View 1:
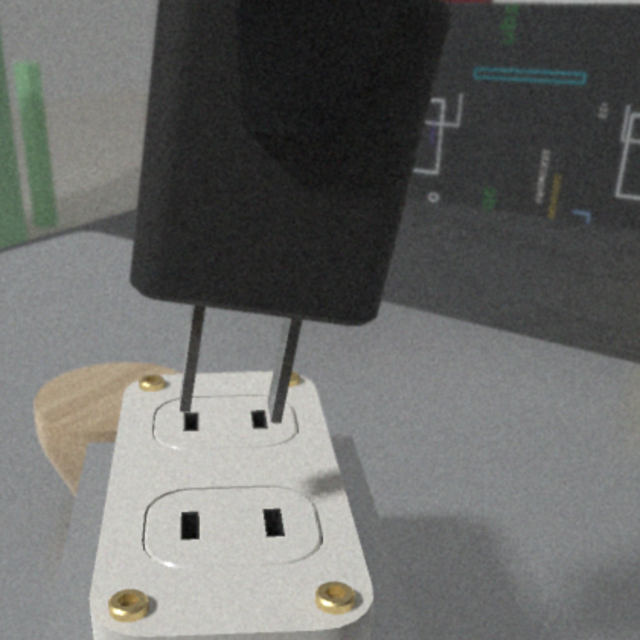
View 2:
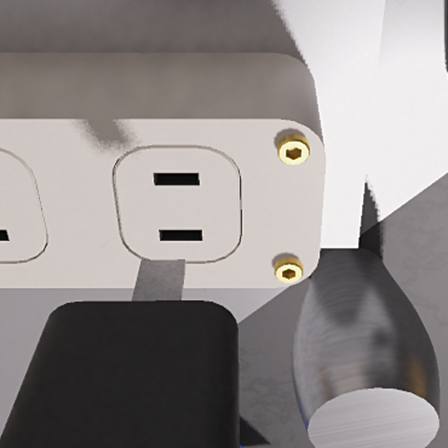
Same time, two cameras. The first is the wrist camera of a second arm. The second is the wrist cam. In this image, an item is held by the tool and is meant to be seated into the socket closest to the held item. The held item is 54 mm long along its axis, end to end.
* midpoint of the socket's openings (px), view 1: (231, 523)
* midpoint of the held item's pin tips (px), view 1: (229, 409)
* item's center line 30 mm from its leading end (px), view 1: (266, 196)
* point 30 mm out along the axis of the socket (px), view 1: (227, 339)
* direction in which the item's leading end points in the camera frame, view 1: [-0.15, 0.86, 0.48]
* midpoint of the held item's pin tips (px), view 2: (166, 298)
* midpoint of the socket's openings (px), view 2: (178, 208)
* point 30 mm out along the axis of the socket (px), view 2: (157, 362)
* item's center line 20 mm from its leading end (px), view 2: (147, 411)
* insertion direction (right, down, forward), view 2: [0.00, -0.52, 0.86]
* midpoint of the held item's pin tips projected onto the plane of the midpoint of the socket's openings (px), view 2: (178, 207)
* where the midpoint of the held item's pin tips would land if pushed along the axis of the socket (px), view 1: (232, 523)
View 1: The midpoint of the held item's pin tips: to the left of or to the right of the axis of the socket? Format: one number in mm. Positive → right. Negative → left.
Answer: 0.0
